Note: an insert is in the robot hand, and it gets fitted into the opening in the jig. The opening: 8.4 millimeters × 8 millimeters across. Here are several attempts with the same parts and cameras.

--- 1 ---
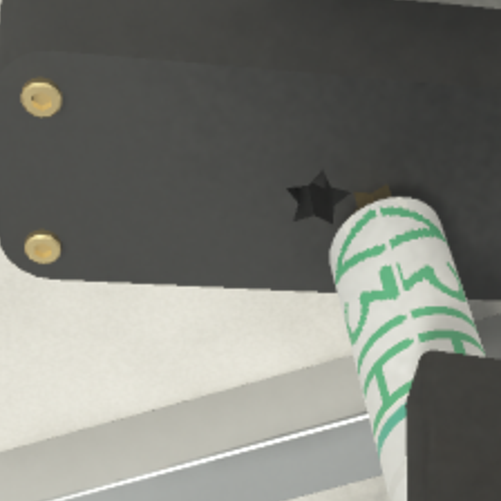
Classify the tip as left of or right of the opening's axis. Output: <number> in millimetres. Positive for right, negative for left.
6.7
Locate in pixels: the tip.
(373, 205)
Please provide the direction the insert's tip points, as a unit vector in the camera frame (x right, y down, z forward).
[-0.18, -0.79, 0.59]
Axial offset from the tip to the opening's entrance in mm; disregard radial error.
0.4 mm

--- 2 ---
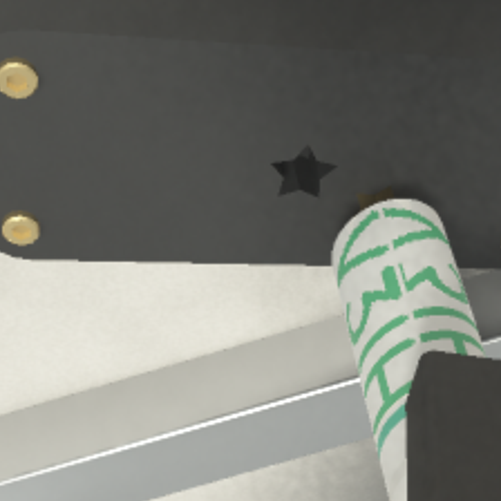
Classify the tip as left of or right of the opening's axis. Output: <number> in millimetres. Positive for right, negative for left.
7.7
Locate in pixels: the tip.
(375, 207)
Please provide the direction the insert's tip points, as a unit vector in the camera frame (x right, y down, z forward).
[-0.17, -0.79, 0.59]
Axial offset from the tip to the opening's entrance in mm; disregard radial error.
0.2 mm

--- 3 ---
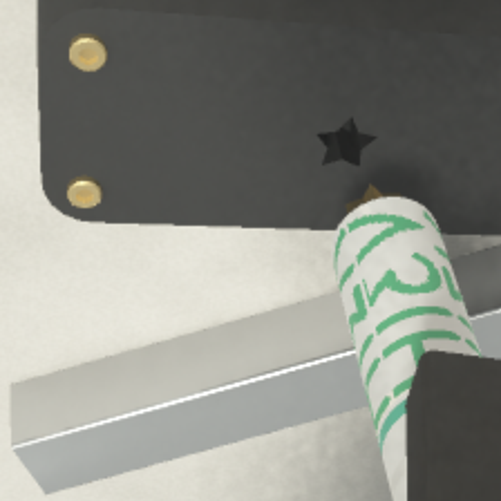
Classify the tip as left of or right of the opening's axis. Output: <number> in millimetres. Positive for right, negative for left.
1.5
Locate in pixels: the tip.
(373, 205)
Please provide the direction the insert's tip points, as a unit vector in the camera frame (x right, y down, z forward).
[-0.18, -0.79, 0.59]
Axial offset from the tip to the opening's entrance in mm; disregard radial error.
12.1 mm
